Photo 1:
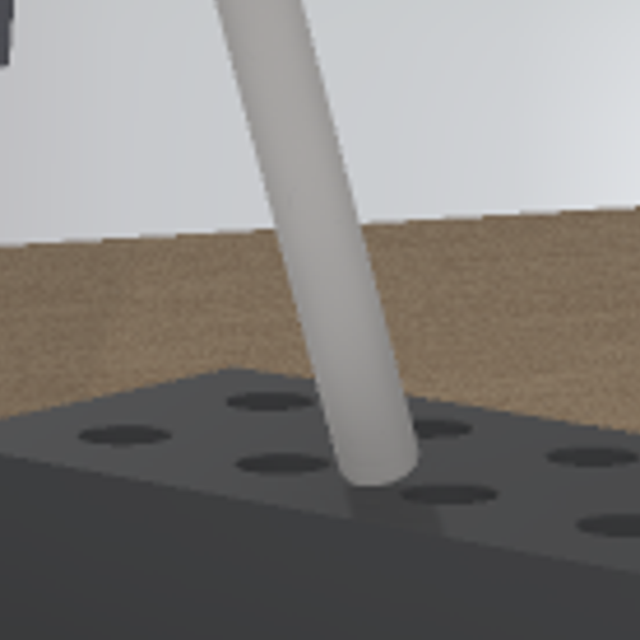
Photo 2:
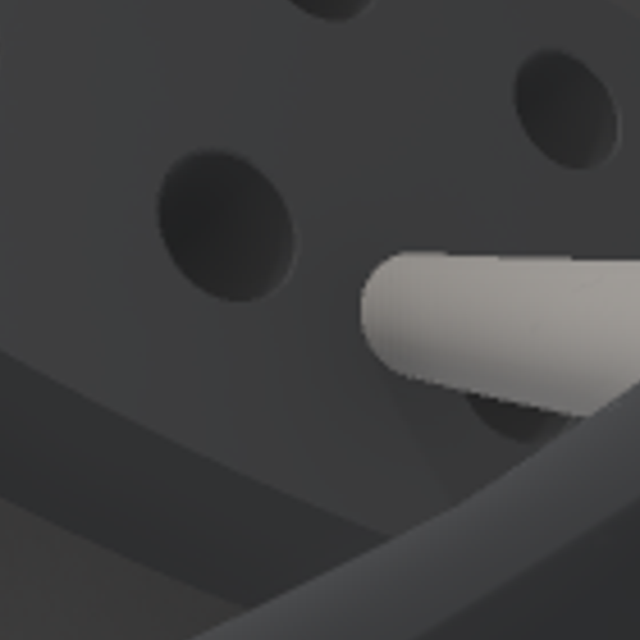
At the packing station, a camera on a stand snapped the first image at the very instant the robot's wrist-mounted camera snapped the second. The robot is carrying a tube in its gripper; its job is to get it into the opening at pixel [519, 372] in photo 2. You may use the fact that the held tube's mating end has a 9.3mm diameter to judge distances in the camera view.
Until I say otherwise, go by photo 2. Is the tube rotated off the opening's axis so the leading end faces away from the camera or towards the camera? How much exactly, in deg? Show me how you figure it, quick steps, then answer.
Leading end at (413, 315)
30 mm back along its center line: (586, 338)
If it were straight, that would be at (623, 187)
The difference has a component of 90.8 px towards the camera
At about 12.41 px/mm, that's 90.8 / 12.41 = 7.3 mm
Its tail end leans asin(7.3 / 30) = 14° that way, so its leading end points away from the camera
So: 14° away

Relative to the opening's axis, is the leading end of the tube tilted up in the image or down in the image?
Up

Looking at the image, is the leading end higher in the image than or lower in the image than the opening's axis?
Higher

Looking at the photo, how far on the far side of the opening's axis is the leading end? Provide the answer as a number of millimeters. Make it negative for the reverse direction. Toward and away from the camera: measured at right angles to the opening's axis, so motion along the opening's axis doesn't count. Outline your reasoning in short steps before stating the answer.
Photo 2: leading end at (413, 315), opening at (519, 372)
Photo 1: leading end at (381, 468), opening at (450, 493)
Let g be the gap along the axis, d the offset away from photo 2's camera, and s the offset downward in photo 2
s ≈ -7.5 mm
In photo 2 it looks -5.4 mm out along the axis: 0.56 g + 0.83 d + 0.04 s = -5.4
In photo 1 it looks 2.9 mm out along the axis: 0.98 g + 0.03 d - 0.21 s = 2.9
Solving: g = 1.6 mm, d = -7.2 mm
So: -7.2
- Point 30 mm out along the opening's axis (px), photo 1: (448, 230)
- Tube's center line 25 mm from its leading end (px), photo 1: (330, 274)
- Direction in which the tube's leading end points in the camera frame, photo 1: [0.23, 0.86, 0.45]
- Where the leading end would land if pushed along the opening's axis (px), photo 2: (405, 320)
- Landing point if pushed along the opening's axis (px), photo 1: (381, 481)
